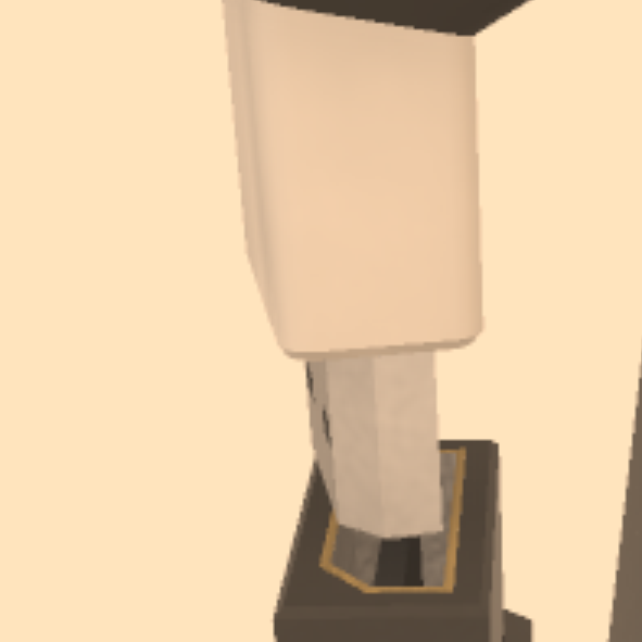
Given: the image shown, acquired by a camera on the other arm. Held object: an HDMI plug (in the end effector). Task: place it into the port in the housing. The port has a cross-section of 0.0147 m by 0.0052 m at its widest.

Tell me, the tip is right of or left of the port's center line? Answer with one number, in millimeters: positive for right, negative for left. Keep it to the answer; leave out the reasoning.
-1.1
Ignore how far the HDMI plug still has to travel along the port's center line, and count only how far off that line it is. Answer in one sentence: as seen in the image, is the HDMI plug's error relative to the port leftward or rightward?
Its error is leftward.
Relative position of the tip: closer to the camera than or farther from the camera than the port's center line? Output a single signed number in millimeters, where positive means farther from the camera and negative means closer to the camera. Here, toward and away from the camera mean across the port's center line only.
+3.5
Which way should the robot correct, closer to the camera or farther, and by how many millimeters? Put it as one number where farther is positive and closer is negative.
-3.5 mm
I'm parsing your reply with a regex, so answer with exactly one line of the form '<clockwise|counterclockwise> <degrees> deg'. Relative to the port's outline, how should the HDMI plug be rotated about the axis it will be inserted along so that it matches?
clockwise 13 deg
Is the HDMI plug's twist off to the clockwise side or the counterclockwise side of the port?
counterclockwise
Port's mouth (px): (395, 516)
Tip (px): (370, 482)
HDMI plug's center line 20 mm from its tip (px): (342, 49)
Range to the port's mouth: 8.9 cm
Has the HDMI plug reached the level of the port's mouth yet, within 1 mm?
Yes
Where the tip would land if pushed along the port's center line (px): (371, 487)
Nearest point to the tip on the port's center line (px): (395, 511)
